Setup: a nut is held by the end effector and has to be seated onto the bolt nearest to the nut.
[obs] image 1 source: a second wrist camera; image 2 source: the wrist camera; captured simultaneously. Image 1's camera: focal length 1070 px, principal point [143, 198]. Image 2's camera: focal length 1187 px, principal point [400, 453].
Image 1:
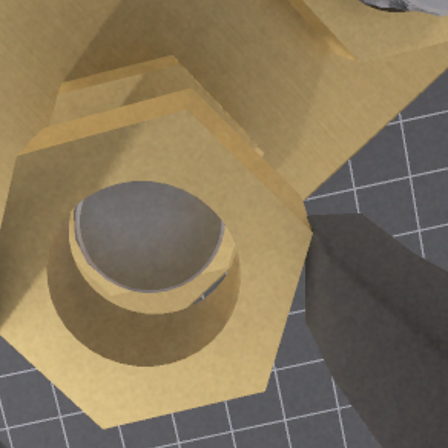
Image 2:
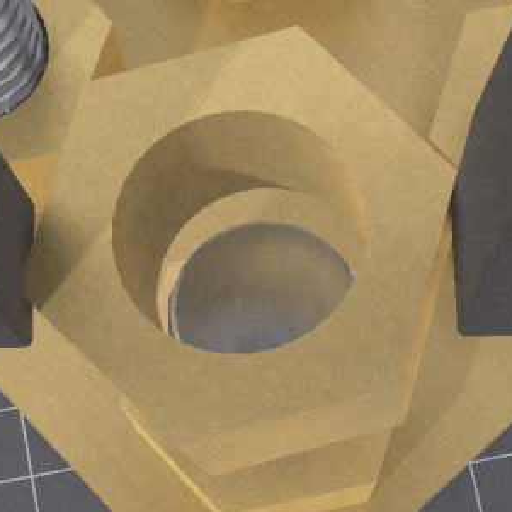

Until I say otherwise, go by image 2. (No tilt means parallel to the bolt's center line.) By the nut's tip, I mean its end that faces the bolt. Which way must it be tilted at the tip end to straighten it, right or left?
left
